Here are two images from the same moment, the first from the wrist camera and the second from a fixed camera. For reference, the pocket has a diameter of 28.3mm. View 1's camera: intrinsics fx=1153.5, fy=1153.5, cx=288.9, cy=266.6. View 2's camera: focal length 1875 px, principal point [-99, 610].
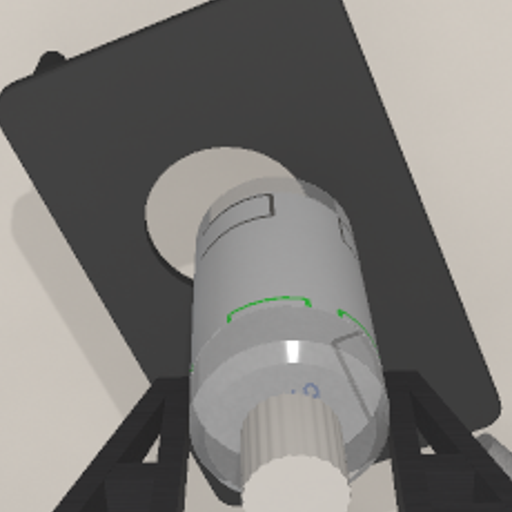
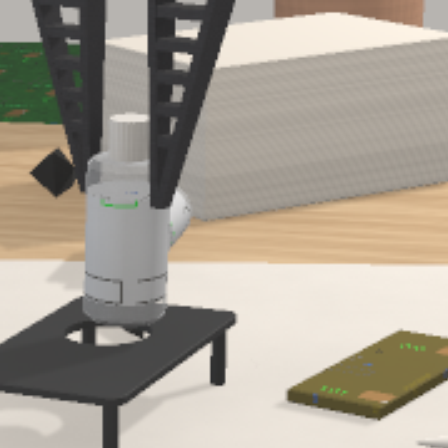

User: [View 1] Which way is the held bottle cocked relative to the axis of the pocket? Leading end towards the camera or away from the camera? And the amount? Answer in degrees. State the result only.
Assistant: Away, 1 degree

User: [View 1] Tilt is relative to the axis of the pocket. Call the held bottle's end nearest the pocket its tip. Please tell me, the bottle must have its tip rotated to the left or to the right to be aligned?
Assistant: To the right.

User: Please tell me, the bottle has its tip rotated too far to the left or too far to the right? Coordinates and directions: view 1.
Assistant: Too far to the left.

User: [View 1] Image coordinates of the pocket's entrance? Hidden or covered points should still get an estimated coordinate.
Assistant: [228, 223]

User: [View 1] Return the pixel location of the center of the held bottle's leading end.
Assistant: [274, 242]

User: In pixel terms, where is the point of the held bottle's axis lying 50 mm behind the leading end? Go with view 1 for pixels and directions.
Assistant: [290, 431]

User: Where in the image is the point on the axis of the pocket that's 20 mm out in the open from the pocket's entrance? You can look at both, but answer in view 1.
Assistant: [224, 285]

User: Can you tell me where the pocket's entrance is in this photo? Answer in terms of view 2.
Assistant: [107, 331]

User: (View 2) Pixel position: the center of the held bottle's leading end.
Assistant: [124, 316]

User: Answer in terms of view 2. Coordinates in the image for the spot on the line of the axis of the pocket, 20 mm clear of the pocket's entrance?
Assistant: [107, 270]

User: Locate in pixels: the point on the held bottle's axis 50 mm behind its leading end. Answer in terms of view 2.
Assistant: [129, 159]

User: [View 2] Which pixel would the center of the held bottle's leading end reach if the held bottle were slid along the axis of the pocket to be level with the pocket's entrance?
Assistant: [124, 336]

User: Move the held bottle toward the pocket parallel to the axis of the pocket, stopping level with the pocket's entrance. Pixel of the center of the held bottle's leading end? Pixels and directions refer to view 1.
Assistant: [274, 223]
